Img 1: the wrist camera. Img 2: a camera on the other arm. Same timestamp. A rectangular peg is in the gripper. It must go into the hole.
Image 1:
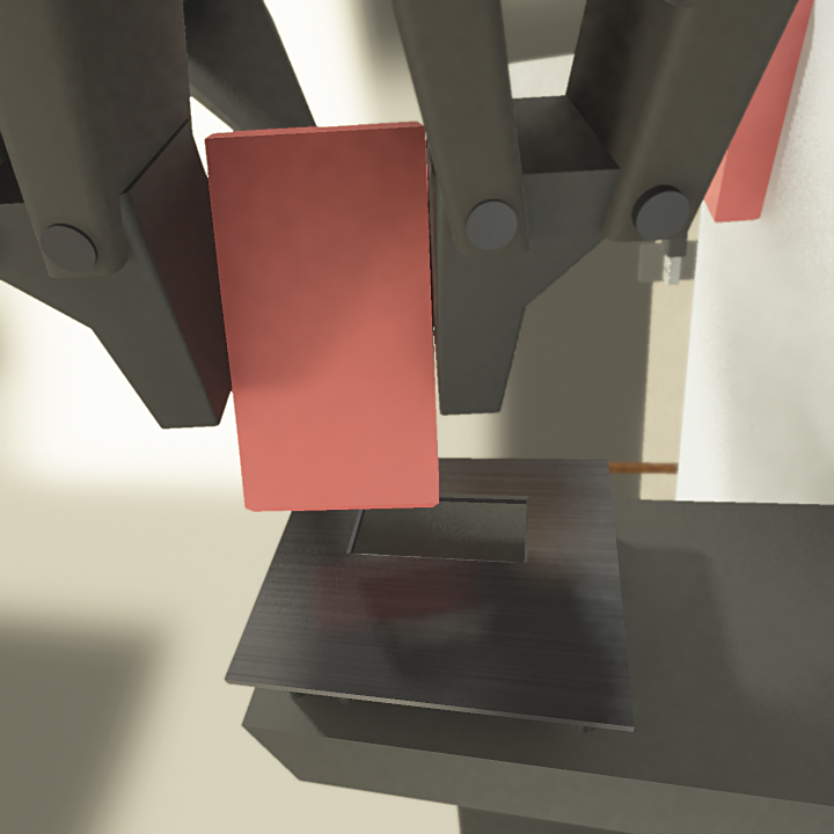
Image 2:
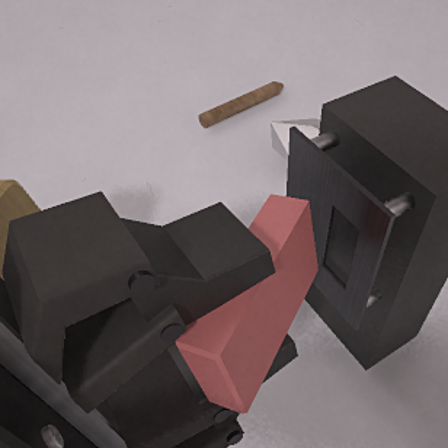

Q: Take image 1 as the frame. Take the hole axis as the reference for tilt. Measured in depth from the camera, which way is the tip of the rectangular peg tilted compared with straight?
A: Toward the camera
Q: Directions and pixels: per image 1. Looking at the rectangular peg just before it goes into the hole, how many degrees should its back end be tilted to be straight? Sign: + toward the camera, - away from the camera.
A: +29°
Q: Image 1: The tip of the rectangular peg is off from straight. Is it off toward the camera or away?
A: toward
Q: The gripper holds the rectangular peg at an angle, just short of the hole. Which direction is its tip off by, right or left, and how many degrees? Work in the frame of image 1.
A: Left, 13 degrees
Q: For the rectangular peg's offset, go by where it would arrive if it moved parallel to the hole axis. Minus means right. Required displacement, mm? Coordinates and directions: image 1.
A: -12.5 mm
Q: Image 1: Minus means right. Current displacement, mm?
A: 12.5 mm
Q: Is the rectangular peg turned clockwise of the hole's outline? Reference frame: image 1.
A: No.
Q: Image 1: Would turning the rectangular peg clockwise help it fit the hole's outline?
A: Yes.
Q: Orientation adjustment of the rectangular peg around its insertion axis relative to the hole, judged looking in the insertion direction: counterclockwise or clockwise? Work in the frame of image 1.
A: clockwise
